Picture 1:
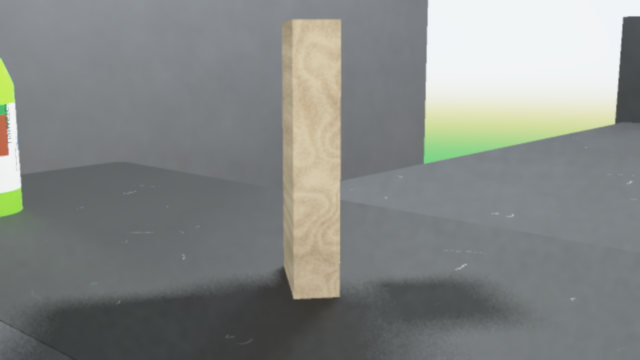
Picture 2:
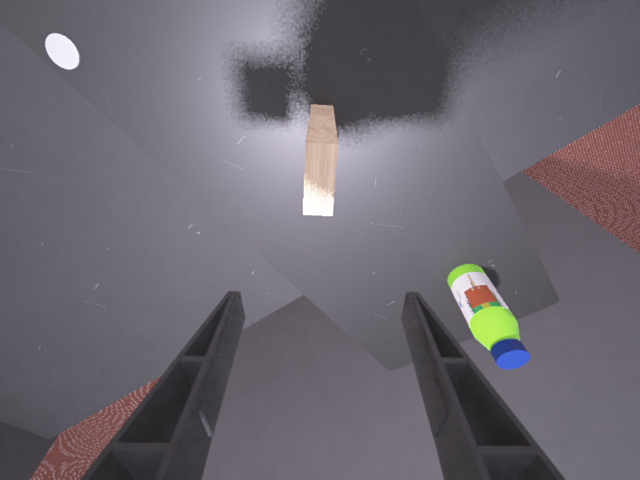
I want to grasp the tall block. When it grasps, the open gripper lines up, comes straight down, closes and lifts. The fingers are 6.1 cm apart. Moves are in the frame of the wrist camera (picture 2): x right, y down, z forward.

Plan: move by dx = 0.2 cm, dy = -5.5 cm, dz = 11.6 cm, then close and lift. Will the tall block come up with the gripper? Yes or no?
Yes

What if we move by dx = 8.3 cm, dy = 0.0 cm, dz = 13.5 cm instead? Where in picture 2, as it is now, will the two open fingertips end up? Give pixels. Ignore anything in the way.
(385, 270) and (459, 270)

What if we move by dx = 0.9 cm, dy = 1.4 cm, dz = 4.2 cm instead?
(280, 315) and (398, 315)

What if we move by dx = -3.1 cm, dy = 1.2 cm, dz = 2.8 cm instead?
(191, 316) and (320, 317)

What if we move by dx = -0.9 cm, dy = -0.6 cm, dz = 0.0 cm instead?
(219, 288) and (379, 288)

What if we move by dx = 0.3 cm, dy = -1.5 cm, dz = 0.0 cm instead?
(251, 265) and (411, 266)

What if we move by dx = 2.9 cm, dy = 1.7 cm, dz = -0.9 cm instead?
(317, 358) and (491, 359)

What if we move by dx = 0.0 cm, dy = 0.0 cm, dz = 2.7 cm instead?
(257, 292) and (387, 292)
